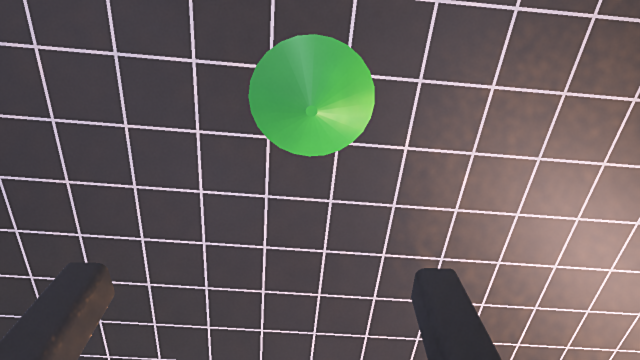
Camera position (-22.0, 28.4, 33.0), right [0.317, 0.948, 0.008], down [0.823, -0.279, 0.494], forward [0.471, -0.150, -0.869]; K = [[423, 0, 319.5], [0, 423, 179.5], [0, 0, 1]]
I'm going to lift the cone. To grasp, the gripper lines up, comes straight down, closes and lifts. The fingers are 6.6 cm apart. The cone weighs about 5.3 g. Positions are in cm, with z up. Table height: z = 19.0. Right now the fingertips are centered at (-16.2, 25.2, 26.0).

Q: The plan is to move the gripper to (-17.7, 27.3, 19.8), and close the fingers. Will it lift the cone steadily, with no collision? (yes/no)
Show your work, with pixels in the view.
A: Open fingertips: (223, 94) and (427, 99)
Their height above the table: 0.8 cm
Way in: clear.
The fingers overlap it by 0.3 cm from their tips.
They meet a corner or a slope.
That's too steep for friction to hold.
Answer: no
